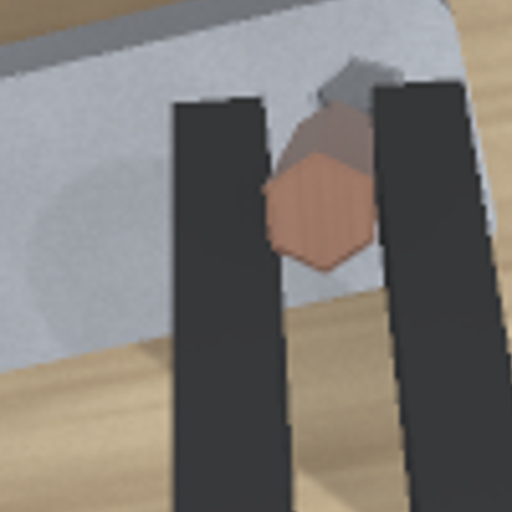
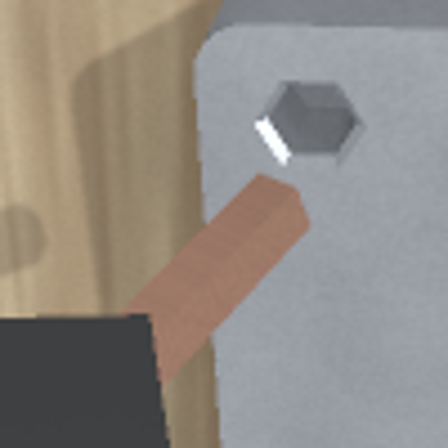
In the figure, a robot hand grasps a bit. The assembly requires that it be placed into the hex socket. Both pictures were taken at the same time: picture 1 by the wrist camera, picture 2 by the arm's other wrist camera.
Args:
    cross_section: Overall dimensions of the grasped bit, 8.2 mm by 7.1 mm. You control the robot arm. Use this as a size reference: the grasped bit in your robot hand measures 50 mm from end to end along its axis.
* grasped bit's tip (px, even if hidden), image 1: [338, 142]
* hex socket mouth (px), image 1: [360, 106]
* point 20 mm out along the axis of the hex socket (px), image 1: [372, 188]
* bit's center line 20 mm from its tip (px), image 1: [332, 165]
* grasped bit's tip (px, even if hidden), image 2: [275, 207]
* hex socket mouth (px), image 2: [309, 126]
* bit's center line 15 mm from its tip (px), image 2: [193, 293]
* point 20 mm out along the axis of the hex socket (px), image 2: [267, 244]
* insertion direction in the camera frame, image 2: [0.32, -0.69, 0.65]
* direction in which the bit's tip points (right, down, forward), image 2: [0.58, -0.62, 0.53]
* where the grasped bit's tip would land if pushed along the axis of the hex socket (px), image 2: [298, 146]
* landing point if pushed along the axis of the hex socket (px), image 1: [333, 101]

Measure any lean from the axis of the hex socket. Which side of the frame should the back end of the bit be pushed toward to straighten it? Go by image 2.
Right

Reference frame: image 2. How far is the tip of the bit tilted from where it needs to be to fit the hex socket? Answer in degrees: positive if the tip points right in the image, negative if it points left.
+17°

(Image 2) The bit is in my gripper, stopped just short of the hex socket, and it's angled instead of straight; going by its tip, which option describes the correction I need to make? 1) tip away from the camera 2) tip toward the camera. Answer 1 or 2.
1

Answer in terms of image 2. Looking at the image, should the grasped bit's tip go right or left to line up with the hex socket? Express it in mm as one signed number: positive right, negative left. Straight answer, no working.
0.4

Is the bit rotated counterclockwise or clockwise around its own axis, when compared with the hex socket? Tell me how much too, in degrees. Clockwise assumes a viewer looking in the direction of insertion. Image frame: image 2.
9° clockwise

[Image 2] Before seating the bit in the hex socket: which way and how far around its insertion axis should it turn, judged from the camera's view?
counterclockwise 9°

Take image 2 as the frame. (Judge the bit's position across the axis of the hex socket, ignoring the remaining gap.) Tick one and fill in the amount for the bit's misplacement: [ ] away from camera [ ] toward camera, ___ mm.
Away from camera, 2.7 mm

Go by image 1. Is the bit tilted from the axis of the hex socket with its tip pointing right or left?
right

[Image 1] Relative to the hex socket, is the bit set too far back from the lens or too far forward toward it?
Too far forward toward the lens, 0.9 mm.

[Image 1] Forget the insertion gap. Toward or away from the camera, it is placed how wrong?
Too much toward the camera
